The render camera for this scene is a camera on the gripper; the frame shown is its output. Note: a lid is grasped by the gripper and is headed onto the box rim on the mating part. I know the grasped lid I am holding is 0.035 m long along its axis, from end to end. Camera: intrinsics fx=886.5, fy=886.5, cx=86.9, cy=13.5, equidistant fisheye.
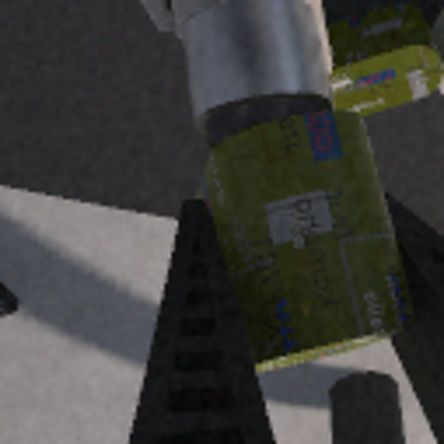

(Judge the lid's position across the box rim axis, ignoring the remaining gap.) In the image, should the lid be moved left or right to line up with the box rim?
Right
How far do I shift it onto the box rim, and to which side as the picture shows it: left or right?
1.2 mm to the right
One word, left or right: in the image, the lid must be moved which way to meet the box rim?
right
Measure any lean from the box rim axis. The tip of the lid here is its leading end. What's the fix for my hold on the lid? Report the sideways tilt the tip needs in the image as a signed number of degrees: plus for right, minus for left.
5°
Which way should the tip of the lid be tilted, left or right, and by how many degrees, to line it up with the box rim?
Right, 5 degrees
